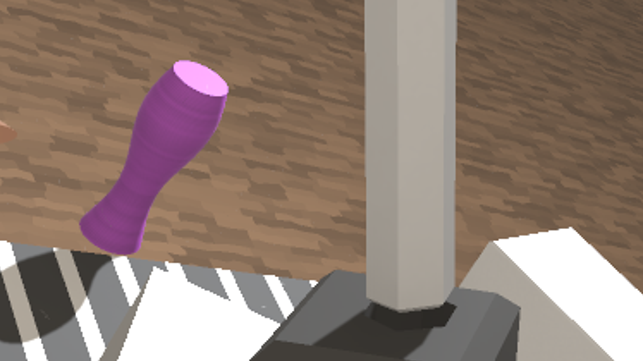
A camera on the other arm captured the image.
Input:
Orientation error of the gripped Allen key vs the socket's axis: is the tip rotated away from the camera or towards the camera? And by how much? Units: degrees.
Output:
towards, 2°
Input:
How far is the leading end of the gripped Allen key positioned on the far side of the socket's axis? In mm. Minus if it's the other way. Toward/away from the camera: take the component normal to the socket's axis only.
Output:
0
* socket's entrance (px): (410, 310)
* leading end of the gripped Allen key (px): (411, 297)
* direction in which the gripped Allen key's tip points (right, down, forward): [-0.03, 0.98, 0.19]
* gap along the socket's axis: 1 mm
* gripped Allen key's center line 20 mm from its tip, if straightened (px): (425, 69)
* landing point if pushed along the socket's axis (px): (410, 312)
